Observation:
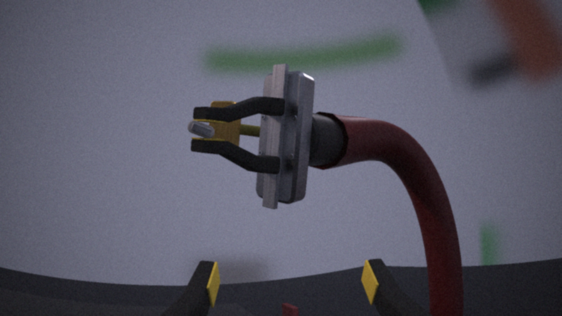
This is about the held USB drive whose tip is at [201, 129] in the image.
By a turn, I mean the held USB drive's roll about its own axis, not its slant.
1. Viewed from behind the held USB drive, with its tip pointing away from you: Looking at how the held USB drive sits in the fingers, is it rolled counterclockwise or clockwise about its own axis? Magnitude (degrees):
17 degrees counterclockwise

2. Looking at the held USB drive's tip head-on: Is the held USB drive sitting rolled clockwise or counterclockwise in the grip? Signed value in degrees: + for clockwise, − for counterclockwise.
+17

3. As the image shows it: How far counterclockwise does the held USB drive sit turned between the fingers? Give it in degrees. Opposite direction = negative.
-17

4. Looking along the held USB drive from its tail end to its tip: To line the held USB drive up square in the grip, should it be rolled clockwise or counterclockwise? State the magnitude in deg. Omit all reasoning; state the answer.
17 degrees clockwise
